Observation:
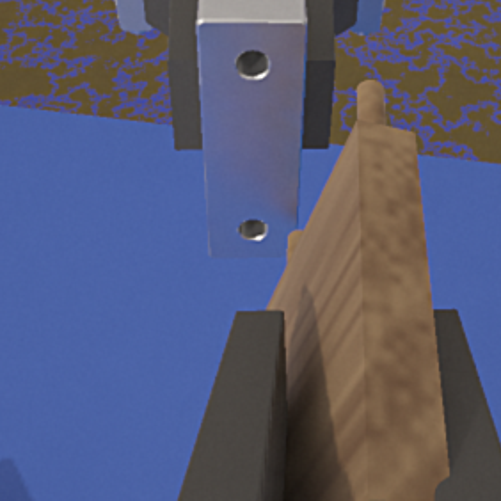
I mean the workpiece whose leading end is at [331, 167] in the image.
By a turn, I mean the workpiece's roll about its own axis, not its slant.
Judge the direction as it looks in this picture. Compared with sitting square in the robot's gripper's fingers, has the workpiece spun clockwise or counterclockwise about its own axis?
clockwise
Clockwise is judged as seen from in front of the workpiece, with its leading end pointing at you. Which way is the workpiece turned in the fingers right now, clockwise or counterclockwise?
counterclockwise
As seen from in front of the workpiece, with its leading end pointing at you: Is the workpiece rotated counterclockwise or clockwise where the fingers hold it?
counterclockwise
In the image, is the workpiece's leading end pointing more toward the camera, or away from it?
away
